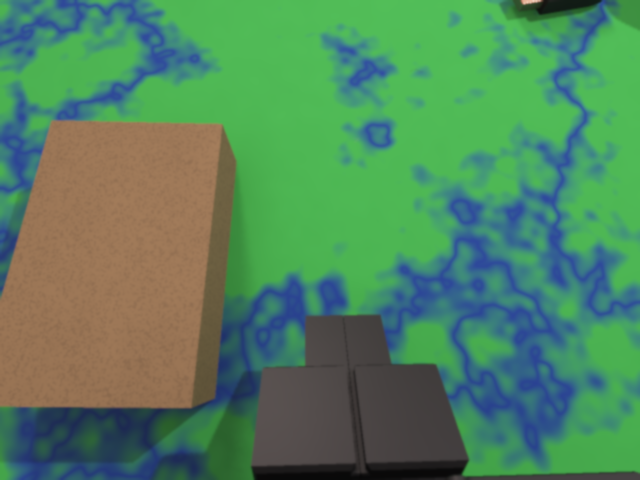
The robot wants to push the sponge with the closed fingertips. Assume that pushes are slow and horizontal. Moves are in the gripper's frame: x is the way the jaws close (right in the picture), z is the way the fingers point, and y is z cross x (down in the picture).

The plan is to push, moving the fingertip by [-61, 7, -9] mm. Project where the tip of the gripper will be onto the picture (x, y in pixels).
[149, 369]

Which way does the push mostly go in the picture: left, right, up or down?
left

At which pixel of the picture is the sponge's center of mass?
[132, 257]

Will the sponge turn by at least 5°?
Yes

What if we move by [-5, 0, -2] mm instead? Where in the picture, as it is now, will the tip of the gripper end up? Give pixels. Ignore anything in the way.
[327, 334]

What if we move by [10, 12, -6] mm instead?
[370, 367]

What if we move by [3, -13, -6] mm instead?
[356, 314]
